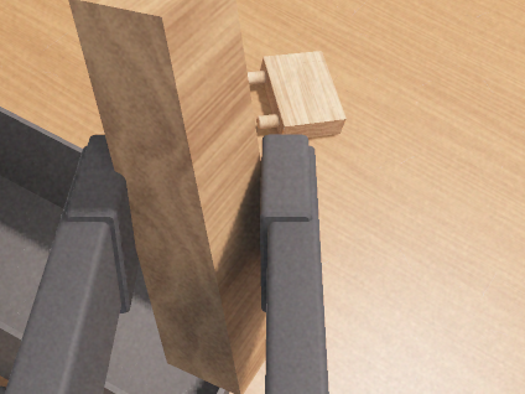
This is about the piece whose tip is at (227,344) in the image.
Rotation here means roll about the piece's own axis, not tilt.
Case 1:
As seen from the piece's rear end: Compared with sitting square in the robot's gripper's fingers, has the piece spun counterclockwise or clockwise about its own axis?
Clockwise
